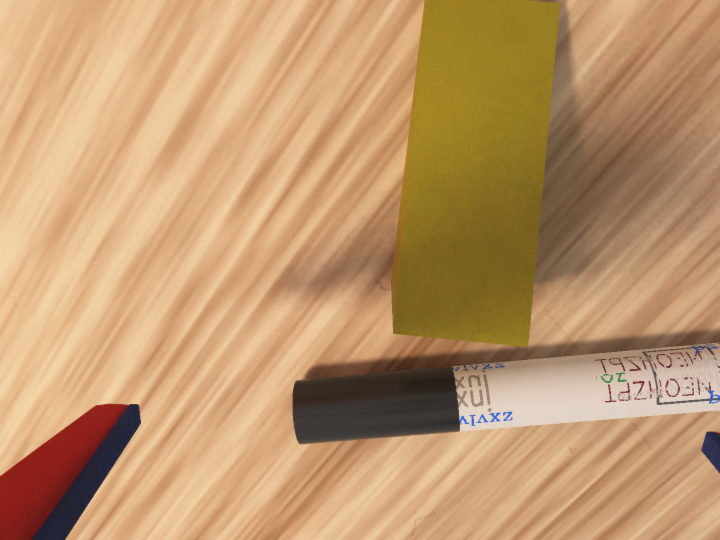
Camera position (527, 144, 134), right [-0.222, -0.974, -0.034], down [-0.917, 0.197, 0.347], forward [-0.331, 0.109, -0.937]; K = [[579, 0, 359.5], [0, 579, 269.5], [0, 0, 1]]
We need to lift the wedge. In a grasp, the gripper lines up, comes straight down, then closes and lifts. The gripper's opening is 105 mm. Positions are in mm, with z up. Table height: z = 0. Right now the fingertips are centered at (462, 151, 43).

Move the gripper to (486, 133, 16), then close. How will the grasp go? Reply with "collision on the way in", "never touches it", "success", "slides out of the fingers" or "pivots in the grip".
success

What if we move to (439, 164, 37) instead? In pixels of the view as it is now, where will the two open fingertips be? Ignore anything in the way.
(131, 497) and (625, 522)

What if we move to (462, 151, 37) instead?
(151, 396) and (687, 422)
